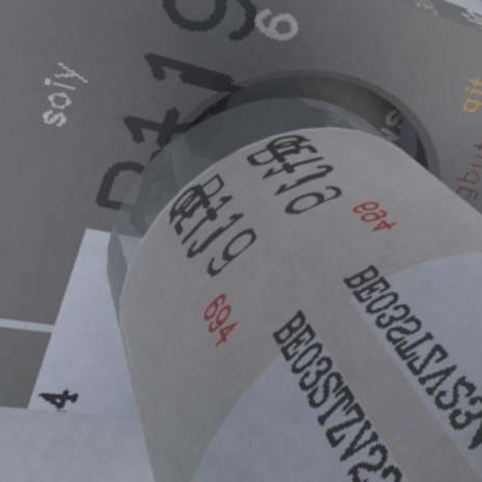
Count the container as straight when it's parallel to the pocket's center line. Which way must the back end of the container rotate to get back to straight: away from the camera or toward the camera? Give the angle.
Away from the camera, 5.3°

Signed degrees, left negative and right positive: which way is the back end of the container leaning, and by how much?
+17.5°

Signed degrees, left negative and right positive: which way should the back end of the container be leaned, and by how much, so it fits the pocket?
-17.5°

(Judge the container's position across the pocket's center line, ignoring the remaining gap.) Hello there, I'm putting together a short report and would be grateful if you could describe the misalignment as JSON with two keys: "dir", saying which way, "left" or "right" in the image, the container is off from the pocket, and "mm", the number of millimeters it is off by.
{"dir": "left", "mm": 6.0}

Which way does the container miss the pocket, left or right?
left

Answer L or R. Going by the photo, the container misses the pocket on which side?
L

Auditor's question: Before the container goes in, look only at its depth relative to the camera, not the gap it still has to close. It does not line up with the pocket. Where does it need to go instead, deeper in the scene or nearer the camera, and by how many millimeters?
Deeper in the scene, 3.7 mm
